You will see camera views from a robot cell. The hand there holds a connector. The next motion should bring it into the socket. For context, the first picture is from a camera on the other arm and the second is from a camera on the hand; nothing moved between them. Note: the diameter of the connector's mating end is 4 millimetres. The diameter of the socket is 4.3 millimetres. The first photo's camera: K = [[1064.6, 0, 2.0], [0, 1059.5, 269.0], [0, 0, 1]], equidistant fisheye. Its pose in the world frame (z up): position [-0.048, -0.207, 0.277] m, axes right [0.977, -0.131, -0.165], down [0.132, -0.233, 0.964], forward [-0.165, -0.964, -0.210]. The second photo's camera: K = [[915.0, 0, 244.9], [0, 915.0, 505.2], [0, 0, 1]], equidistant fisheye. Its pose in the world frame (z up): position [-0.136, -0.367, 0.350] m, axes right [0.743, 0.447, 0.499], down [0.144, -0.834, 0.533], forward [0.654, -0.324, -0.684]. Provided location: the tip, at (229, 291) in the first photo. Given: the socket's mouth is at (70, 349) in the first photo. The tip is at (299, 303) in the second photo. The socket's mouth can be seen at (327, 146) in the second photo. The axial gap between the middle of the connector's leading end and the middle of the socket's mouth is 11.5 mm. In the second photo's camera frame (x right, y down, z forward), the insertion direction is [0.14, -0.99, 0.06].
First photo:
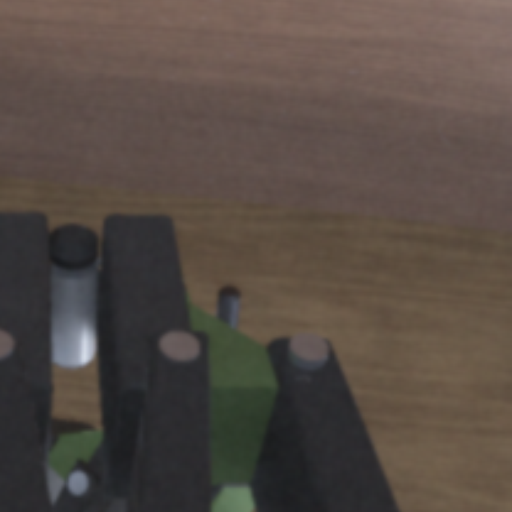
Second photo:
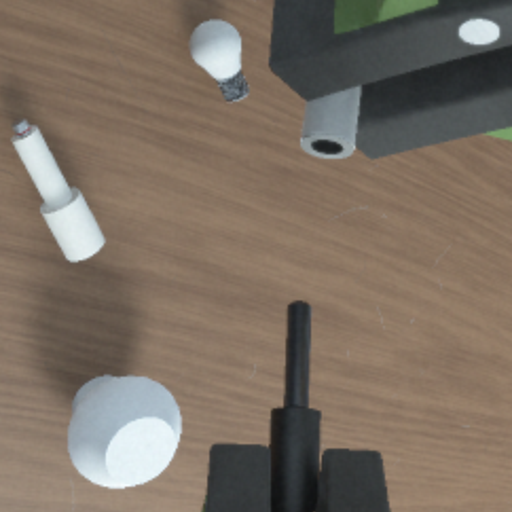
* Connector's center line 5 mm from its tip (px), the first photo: (227, 312)
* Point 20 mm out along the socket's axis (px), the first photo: (68, 426)
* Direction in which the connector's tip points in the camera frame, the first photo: [-0.07, -0.74, -0.67]
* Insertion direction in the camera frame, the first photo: [-0.03, -0.68, -0.73]
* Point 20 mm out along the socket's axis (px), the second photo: (308, 290)
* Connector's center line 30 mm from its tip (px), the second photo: (293, 486)
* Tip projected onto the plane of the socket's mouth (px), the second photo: (308, 238)
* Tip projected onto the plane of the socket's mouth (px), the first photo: (238, 243)
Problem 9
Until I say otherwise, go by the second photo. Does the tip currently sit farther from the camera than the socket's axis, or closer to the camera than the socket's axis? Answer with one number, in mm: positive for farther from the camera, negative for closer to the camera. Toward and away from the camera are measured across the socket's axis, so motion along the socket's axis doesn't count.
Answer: 34.9
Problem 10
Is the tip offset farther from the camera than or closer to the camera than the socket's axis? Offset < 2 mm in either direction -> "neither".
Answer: Farther
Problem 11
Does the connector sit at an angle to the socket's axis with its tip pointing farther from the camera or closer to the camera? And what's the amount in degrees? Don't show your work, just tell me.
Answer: Farther, 1°
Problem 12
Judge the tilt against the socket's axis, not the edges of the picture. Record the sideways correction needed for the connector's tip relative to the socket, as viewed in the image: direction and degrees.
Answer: Right, 5°
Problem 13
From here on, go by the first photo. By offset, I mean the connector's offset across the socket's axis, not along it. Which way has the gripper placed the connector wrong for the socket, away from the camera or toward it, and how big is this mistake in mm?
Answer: Away from the camera, 25.7 mm.
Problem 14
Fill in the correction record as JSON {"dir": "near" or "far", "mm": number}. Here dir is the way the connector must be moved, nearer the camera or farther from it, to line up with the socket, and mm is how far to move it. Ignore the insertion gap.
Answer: {"dir": "near", "mm": 25.7}
